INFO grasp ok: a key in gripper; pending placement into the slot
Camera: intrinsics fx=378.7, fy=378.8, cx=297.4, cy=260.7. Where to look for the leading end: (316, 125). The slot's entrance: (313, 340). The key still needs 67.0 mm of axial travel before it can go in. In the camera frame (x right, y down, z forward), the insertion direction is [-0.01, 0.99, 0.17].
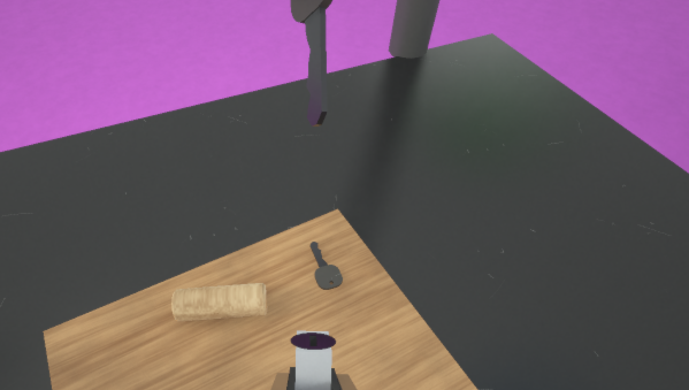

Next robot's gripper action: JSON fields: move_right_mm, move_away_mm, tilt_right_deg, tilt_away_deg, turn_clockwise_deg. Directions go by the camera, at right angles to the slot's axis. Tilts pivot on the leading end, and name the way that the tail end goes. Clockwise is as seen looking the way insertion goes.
{"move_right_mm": 0.3, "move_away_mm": -4.4, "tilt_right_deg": 2, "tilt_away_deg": -3, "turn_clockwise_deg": 30}
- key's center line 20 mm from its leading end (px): (315, 55)
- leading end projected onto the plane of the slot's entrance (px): (312, 335)
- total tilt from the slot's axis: 4°
